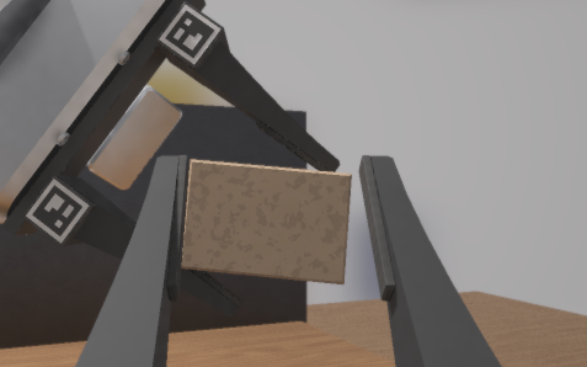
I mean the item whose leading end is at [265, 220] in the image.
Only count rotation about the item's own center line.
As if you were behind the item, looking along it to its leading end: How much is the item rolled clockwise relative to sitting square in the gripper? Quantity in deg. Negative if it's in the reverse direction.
30.7

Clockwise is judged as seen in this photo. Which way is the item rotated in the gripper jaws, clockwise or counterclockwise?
Counterclockwise
